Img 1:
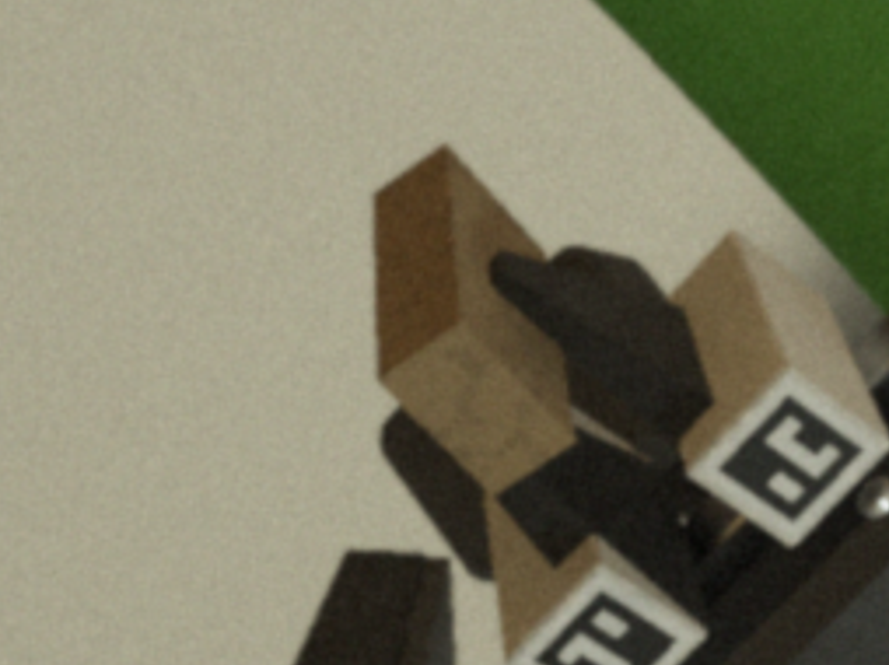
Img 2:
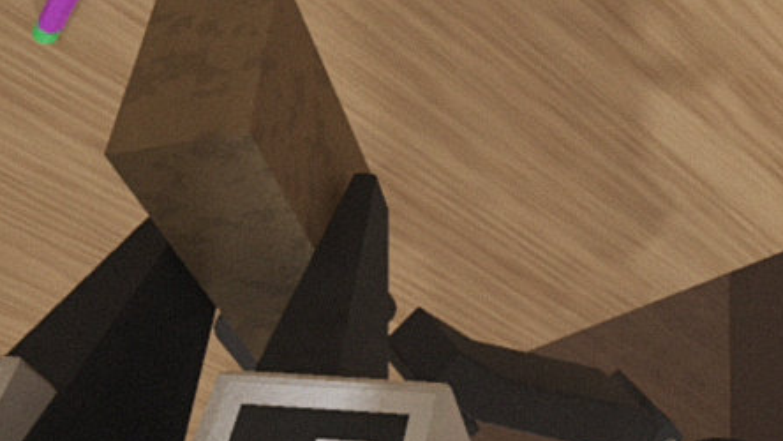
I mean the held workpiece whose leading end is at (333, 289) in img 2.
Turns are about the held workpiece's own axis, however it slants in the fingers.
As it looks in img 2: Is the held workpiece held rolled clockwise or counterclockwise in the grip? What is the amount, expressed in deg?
counterclockwise, 12°
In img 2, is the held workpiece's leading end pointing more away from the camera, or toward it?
away
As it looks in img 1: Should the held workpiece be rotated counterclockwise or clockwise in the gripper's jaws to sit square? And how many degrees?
counterclockwise, 12°
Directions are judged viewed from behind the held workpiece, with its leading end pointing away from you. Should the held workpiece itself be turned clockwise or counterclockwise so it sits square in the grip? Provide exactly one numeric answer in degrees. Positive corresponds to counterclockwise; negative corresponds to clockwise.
-12
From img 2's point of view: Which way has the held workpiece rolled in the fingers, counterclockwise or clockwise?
counterclockwise
